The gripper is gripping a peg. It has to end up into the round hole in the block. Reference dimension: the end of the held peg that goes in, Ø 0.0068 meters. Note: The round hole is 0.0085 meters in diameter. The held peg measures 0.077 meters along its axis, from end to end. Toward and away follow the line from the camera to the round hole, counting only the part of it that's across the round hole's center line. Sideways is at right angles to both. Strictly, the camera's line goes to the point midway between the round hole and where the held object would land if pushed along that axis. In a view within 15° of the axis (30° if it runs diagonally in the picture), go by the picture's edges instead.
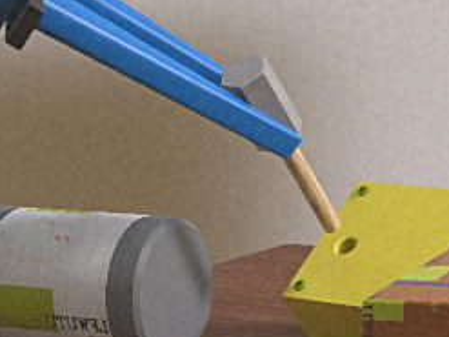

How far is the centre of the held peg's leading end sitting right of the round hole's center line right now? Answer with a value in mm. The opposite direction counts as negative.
-0.7

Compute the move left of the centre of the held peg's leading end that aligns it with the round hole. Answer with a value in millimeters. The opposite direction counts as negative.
-0.7

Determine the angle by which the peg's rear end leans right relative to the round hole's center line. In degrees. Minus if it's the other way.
0
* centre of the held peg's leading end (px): [332, 226]
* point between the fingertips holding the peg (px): [292, 137]
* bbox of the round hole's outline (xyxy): [335, 237, 356, 253]
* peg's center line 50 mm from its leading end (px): [275, 128]
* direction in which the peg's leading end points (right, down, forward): [0.38, 0.67, 0.64]
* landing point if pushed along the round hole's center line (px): [344, 246]
